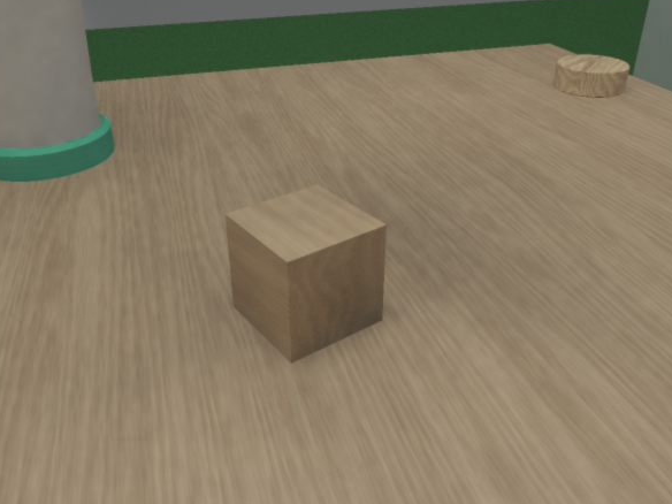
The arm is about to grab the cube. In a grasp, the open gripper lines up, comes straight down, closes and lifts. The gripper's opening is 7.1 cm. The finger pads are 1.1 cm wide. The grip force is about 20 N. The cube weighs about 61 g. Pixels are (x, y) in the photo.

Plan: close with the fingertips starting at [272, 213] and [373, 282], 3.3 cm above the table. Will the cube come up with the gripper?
Yes
